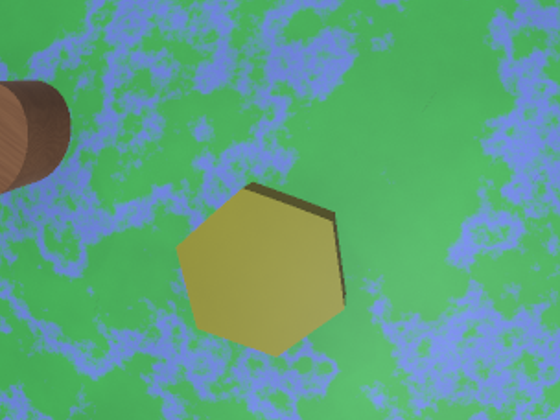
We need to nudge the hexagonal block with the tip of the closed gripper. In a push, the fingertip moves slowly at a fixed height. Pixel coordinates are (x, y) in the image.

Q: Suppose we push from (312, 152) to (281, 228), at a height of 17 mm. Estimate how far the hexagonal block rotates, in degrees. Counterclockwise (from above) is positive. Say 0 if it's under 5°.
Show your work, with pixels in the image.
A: In the image, it goes mostly down.
The center of mass is at (263, 269). Projected to the push's height, it's at (261, 273).
The push's line passes through the center of mass.
Pushing down, through the center of mass, slides it with almost no turn.
Answer: 0
